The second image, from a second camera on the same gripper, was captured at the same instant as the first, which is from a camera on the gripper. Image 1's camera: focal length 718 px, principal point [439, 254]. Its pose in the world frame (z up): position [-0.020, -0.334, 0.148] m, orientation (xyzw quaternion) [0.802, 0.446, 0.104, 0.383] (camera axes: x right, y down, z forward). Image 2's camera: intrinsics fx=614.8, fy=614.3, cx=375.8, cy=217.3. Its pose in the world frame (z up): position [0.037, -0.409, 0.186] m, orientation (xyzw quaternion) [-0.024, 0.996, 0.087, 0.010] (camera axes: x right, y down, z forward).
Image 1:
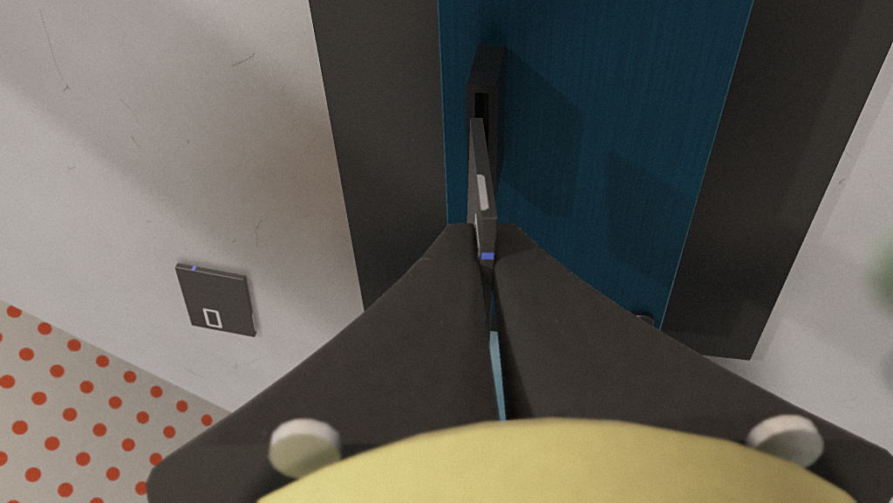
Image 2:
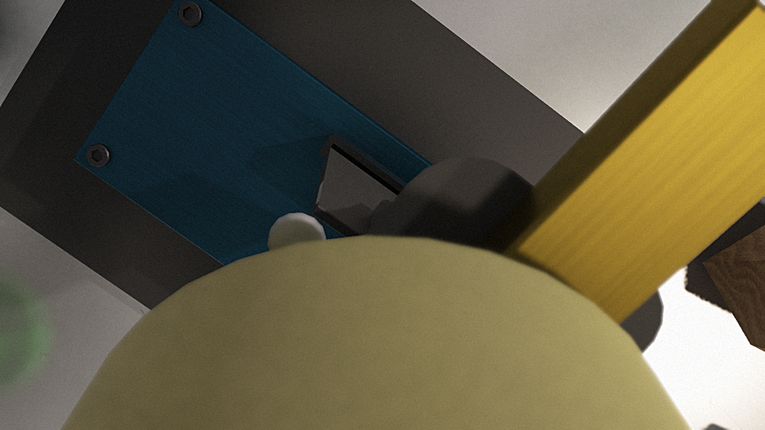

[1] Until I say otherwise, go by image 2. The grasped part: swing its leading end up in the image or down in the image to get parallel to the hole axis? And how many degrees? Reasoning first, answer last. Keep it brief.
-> Leading end at [371, 181]
20 mm back along its center line: [370, 219]
If it were straight, that would be at [367, 193]
The difference has a component of 26.3 px down in the image
At about 5.08 px/mm, that's 26.3 / 5.08 = 5.2 mm
Its back end leans asin(5.2 / 20) = 15° that way, so its leading end points up in the image
Answer: Down, 15°
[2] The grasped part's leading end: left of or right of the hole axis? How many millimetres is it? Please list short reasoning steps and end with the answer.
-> Leading end at [371, 181], hole at [371, 177]
Gap along the axis ≈ 9.2 mm
Pushed straight in, it lands at [372, 177]
Its miss has a component of 0.6 px right
Scale that way ≈ 4.17 px/mm
Offset = 0.6 / 4.17 = 0.1 mm
Answer: Right, 0.1 mm
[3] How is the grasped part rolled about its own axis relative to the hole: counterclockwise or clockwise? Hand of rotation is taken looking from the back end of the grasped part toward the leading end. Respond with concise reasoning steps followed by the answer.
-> Across its leading end, its midline runs from [327, 150] to [412, 211]
Matched to the hole, that would run from [326, 151] to [413, 210]
So it's rolled about 2° clockwise
Answer: Clockwise
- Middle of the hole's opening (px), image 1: [481, 148]
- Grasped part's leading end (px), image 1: [474, 178]
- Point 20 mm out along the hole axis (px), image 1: [466, 219]
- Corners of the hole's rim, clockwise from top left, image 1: [474, 92], [489, 93], [487, 197], [475, 196]
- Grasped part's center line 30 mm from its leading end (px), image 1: [485, 279]
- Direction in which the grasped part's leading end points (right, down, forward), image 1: [-0.01, -0.58, 0.81]
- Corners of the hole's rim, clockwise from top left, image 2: [333, 143], [415, 203], [409, 211], [327, 151]
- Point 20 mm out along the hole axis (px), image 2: [368, 188]
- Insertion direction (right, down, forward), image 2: [0.02, -0.17, 0.98]
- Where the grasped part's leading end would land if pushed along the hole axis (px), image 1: [480, 147]
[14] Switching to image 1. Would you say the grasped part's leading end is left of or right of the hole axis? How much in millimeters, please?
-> Left, 0.2 mm
